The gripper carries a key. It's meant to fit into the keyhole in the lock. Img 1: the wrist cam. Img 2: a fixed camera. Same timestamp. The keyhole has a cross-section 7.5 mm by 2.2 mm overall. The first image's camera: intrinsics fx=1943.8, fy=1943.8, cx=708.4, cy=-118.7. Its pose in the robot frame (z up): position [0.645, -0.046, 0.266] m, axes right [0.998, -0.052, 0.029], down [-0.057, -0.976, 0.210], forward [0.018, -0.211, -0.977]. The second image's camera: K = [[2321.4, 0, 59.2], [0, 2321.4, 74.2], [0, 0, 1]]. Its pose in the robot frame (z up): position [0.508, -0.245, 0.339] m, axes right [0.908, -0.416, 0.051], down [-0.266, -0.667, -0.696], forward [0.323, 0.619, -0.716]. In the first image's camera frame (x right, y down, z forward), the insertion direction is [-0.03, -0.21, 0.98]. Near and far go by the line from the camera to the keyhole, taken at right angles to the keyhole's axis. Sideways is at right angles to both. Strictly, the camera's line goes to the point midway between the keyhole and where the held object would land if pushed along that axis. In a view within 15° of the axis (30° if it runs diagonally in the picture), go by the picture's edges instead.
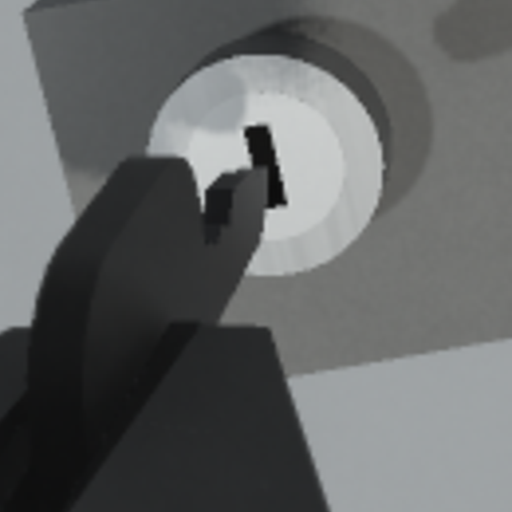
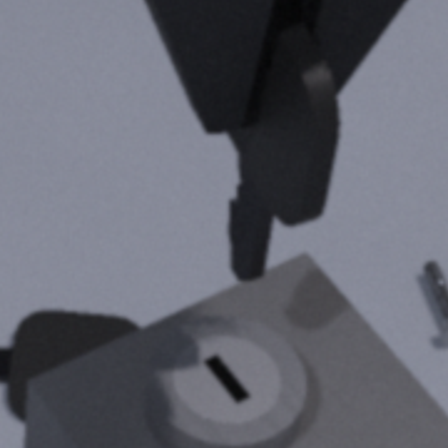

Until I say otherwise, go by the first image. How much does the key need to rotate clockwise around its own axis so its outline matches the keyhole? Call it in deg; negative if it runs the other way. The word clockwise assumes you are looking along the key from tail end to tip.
-10
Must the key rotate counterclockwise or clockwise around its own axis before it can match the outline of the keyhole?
counterclockwise
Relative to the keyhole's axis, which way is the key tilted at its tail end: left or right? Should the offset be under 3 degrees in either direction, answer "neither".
neither
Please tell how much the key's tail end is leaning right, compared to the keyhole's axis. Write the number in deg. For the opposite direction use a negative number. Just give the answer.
0
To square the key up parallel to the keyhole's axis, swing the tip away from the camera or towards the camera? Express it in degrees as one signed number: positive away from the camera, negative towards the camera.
+3
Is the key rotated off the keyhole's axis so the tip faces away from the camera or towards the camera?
towards
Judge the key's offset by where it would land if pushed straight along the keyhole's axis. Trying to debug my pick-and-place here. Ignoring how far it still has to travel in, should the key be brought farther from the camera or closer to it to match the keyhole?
Farther
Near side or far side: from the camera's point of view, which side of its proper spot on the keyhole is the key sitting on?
Near side
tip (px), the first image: [254, 179]
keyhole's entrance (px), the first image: [265, 166]
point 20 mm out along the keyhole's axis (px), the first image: [213, 261]
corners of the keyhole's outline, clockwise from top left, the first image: [242, 127], [268, 122], [288, 205], [262, 209]
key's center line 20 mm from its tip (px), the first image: [186, 298]
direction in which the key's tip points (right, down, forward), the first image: [0.00, -0.25, 0.97]
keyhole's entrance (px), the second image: [226, 378]
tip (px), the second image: [241, 271]
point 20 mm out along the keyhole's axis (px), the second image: [244, 276]
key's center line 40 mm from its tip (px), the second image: [277, 48]
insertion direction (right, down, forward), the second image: [-0.05, 0.70, 0.72]
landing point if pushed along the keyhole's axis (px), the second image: [228, 346]
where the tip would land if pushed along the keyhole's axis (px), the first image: [289, 116]
